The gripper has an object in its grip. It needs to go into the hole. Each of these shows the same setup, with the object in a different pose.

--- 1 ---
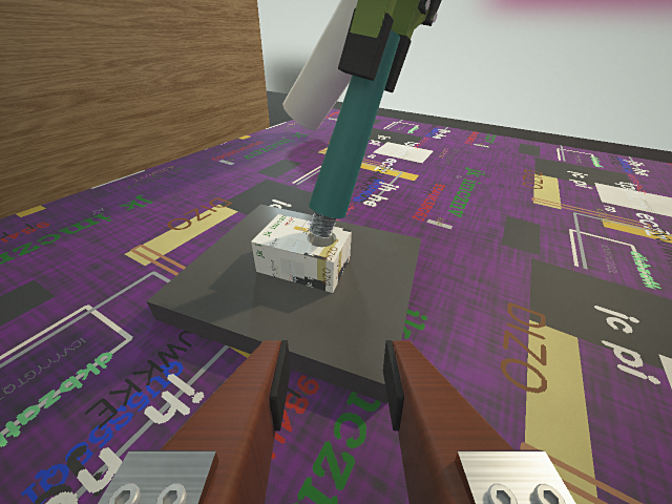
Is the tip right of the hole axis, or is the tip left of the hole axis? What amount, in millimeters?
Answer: left, 1 mm

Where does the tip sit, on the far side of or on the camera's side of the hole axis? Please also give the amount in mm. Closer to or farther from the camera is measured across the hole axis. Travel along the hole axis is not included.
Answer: far side, 1 mm

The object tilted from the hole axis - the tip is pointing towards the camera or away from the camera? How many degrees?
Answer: towards, 11 deg

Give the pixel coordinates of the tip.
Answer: [319, 233]

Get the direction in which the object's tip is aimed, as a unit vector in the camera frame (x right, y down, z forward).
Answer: [-0.30, 0.87, 0.39]

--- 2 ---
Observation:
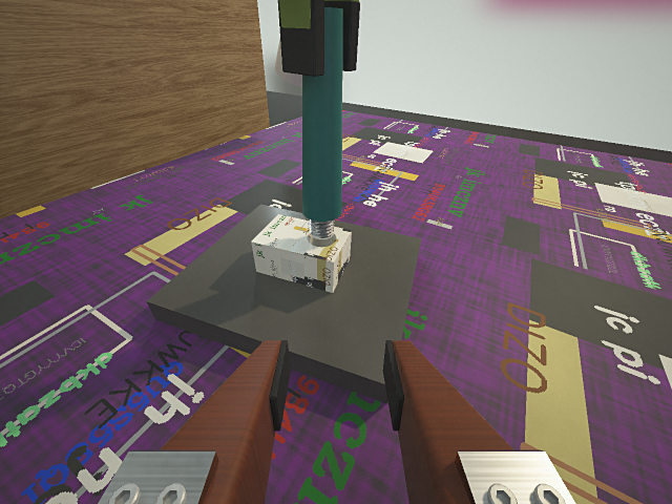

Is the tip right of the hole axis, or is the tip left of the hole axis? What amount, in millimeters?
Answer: 0 mm

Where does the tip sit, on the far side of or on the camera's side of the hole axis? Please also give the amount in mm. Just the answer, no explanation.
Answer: 0 mm

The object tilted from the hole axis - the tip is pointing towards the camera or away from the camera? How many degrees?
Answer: 0 deg

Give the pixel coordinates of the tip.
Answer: [321, 233]

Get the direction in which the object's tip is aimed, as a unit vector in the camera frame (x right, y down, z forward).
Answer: [-0.03, 0.81, 0.59]

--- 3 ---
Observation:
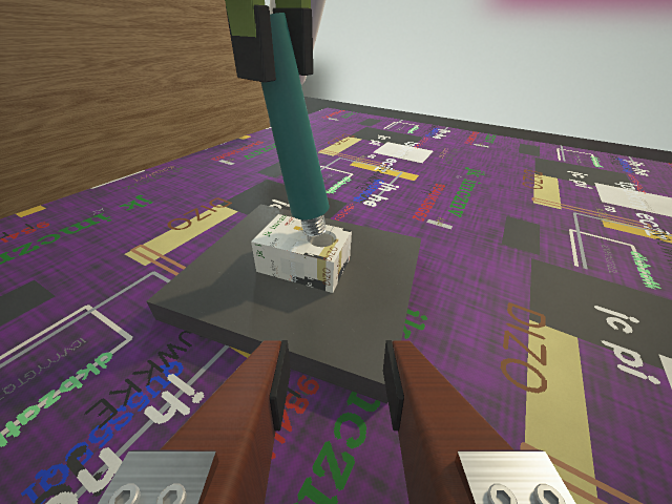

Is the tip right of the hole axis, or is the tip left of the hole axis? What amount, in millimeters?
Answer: left, 4 mm

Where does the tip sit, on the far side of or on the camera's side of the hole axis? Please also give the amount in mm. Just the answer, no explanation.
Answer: far side, 5 mm

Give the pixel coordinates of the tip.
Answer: [315, 230]

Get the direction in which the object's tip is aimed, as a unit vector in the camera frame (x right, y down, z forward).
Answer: [0.15, 0.80, 0.59]

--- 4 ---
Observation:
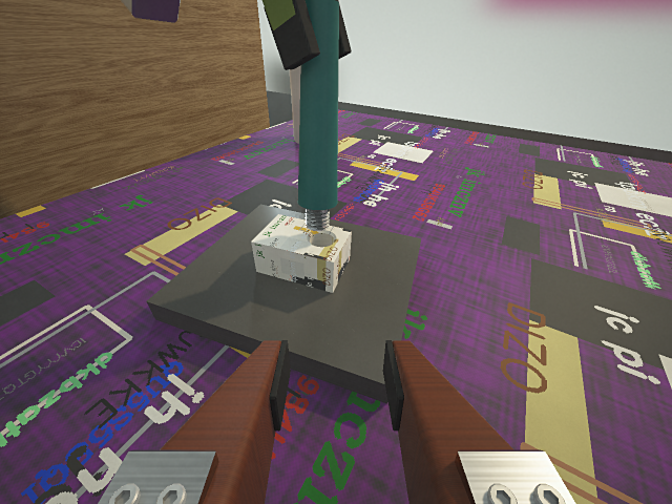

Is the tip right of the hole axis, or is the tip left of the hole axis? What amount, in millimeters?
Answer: left, 3 mm

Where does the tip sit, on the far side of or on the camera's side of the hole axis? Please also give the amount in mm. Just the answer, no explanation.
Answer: far side, 3 mm

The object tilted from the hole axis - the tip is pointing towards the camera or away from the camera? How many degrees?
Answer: towards, 7 deg

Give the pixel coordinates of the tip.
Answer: [317, 226]

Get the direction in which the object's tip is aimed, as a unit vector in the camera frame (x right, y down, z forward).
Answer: [-0.05, 0.87, 0.49]

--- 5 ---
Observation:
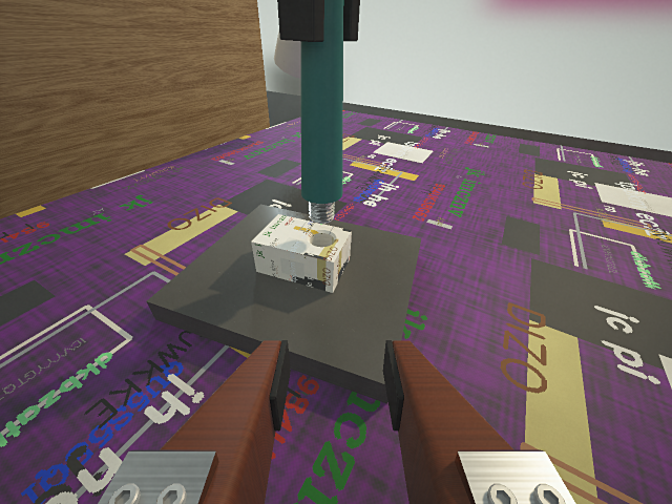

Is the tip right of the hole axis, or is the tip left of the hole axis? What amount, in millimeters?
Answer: 0 mm

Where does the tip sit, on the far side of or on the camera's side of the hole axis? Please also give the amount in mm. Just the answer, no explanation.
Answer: 0 mm

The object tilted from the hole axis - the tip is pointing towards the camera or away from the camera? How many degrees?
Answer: 0 deg

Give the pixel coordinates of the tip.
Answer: [321, 217]

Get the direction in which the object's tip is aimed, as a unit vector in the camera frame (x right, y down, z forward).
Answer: [-0.03, 0.81, 0.59]

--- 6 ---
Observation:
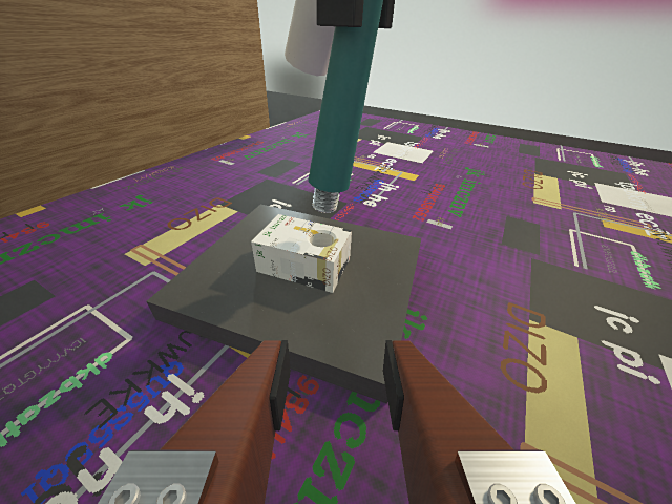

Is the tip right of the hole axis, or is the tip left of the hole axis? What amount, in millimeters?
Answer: right, 2 mm

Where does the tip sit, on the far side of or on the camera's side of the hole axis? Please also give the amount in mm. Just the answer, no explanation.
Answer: far side, 2 mm

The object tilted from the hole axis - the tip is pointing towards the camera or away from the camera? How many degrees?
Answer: 0 deg

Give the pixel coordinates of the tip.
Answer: [324, 207]

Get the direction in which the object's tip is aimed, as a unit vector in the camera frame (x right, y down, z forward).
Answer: [-0.18, 0.80, 0.57]

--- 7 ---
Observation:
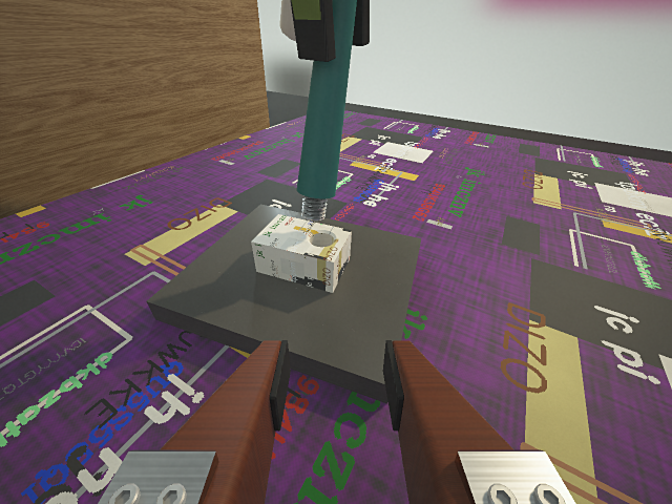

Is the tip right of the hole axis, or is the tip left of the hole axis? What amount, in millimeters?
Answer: left, 6 mm

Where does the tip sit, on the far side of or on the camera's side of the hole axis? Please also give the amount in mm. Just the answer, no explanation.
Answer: far side, 8 mm

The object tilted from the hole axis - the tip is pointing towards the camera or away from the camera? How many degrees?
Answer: towards, 9 deg

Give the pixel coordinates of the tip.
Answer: [313, 216]

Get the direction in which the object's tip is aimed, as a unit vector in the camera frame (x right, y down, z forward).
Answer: [-0.15, 0.88, 0.44]

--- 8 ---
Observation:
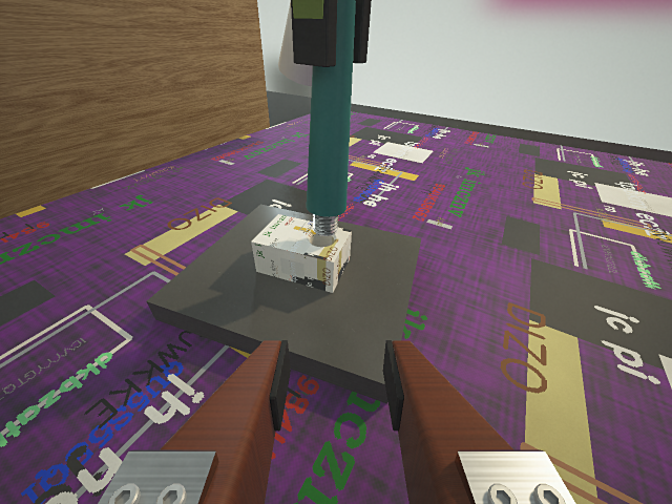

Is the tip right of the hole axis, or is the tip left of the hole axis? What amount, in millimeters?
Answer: right, 2 mm

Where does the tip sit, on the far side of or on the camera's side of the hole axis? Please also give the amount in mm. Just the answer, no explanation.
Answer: camera's side, 1 mm

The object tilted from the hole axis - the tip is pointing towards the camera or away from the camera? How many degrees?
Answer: towards, 2 deg

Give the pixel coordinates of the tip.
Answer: [325, 230]

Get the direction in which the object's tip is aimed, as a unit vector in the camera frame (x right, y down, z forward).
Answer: [-0.06, 0.83, 0.55]
